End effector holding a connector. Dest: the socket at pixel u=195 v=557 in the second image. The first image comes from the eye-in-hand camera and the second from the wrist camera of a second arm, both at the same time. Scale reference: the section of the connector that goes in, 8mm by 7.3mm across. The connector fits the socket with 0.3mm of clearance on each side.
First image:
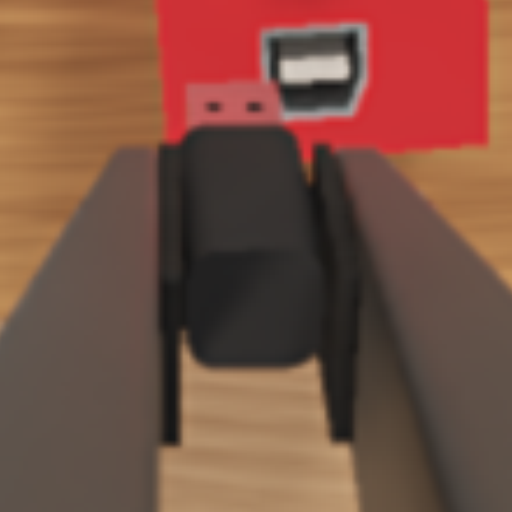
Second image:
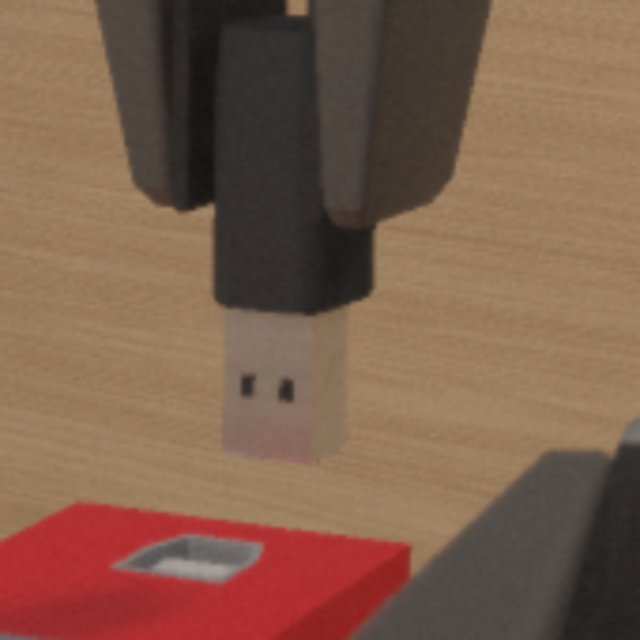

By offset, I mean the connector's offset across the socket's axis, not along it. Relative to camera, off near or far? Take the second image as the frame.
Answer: Near
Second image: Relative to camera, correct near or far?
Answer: Far
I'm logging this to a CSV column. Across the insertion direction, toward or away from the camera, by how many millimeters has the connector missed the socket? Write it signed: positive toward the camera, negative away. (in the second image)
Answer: 4.1
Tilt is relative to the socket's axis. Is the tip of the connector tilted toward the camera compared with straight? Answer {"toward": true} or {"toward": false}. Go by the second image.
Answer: {"toward": true}
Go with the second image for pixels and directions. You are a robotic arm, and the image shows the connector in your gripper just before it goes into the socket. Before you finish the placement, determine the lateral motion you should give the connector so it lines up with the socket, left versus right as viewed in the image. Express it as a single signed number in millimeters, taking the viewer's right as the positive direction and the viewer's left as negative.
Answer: -7.4 mm
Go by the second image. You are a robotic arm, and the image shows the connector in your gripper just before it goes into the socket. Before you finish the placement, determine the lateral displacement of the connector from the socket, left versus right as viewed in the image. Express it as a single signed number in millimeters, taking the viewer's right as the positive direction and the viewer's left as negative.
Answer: +7.4 mm
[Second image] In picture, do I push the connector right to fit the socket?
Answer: No
